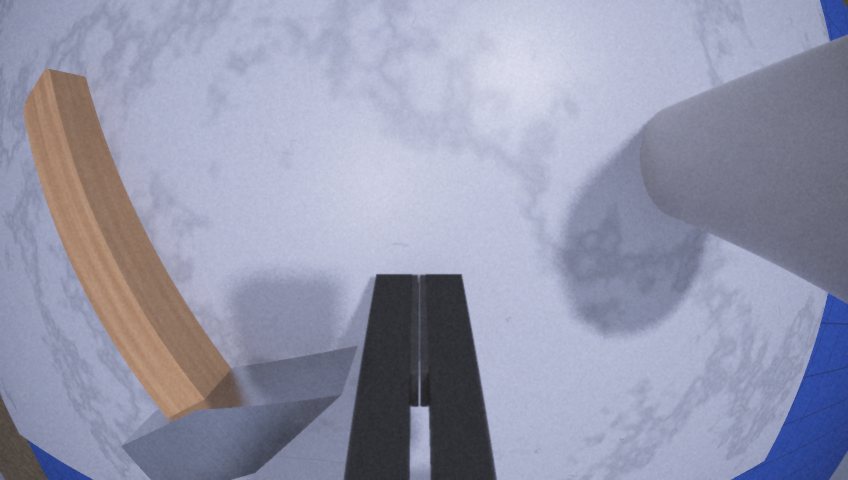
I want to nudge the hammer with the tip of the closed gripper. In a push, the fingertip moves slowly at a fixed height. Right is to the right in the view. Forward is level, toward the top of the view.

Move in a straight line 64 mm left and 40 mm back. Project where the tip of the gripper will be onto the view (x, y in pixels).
[256, 384]

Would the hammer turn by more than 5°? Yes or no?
Yes
